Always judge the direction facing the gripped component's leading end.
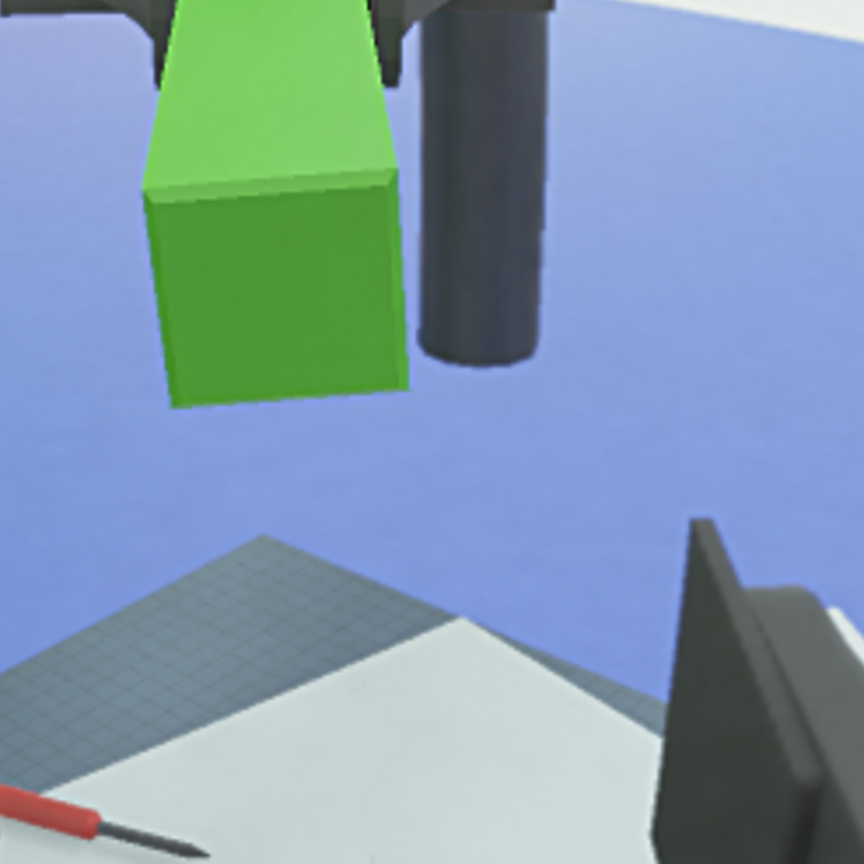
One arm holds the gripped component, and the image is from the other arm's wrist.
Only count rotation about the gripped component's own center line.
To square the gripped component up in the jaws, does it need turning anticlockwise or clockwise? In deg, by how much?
clockwise, 4°
